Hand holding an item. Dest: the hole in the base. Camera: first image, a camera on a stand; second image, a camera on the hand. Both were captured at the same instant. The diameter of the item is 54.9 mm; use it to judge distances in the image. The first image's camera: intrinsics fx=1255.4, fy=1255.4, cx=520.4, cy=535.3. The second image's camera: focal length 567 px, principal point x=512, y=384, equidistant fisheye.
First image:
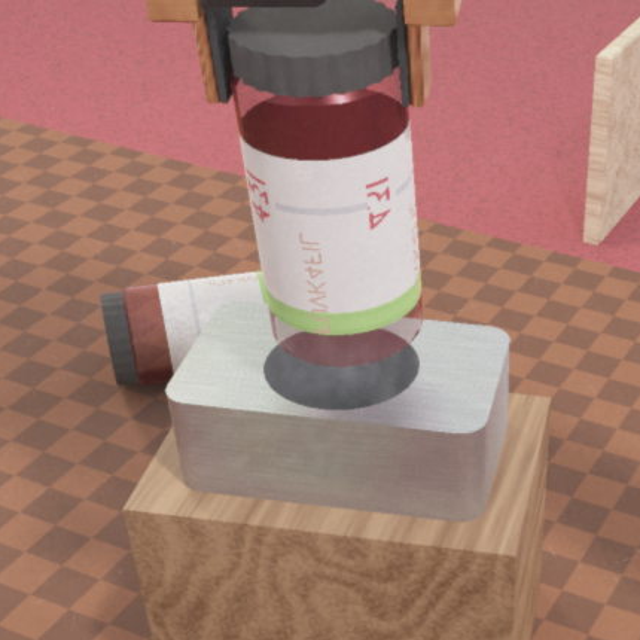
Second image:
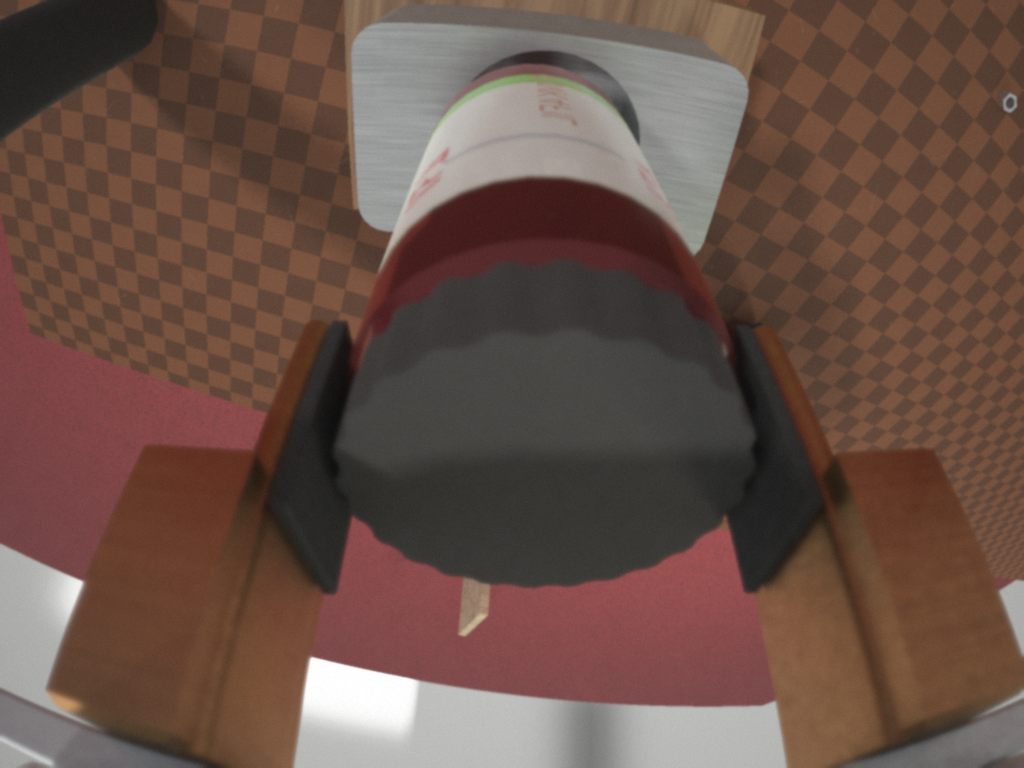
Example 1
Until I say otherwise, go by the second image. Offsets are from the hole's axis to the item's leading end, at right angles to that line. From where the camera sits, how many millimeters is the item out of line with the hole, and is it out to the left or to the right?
3.8 mm, to the left
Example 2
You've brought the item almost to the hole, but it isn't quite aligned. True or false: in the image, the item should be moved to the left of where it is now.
False
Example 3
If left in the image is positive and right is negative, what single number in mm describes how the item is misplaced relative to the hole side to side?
+3.8 mm
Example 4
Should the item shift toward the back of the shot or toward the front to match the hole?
Toward the back
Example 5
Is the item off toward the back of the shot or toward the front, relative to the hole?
Toward the front
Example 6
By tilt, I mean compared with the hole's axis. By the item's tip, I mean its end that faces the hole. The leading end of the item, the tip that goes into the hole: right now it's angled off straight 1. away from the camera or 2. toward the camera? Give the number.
1
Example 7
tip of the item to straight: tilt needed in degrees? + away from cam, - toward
-2°
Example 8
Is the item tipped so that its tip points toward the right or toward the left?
Its tip points toward the left.
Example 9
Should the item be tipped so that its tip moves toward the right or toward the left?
Its tip should move toward the right.
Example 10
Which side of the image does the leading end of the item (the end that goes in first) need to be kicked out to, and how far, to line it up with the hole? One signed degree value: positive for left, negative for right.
-2°
